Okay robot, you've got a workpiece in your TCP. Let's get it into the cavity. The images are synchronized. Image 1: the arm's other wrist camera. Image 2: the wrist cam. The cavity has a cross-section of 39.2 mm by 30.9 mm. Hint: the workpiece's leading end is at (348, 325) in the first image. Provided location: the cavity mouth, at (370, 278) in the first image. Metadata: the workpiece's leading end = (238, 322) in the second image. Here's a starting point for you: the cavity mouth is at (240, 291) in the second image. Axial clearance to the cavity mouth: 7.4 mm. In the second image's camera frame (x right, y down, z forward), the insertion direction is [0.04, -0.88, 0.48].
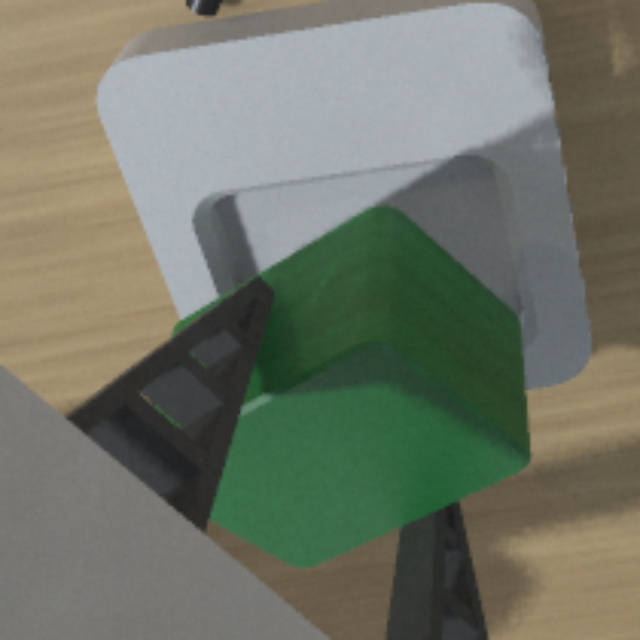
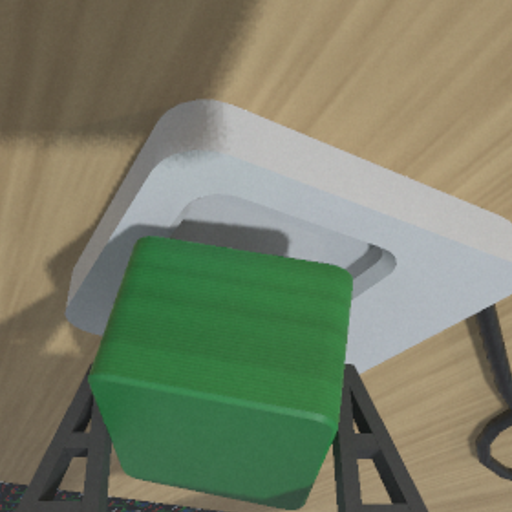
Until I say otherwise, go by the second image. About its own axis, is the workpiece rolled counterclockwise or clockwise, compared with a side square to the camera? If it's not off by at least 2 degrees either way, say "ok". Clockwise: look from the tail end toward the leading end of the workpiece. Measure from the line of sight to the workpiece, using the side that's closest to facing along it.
counterclockwise

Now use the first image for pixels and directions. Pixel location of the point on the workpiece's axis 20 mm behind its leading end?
(336, 457)

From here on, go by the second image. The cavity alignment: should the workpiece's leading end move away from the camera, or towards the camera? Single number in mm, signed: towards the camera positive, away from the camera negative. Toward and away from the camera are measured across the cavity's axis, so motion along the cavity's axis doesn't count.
-3.1

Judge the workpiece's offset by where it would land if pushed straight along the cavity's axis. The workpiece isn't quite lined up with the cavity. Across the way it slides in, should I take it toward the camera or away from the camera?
away

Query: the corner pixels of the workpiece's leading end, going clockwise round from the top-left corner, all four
(137, 232), (352, 267), (314, 390), (158, 361)

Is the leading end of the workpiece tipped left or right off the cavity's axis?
right

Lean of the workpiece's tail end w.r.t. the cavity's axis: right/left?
left

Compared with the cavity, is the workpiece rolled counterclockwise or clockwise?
counterclockwise

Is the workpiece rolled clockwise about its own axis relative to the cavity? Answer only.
no

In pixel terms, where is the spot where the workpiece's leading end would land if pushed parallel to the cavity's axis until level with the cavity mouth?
(239, 281)

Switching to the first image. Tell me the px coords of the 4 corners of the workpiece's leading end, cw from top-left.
(169, 328), (385, 199), (523, 322), (317, 428)

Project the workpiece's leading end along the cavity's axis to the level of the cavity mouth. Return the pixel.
(354, 290)

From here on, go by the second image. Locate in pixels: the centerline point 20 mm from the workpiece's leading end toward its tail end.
(212, 444)

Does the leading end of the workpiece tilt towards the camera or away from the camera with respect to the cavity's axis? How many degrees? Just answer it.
away, 4.0 degrees

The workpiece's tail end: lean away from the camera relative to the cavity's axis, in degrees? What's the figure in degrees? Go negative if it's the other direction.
-4.0
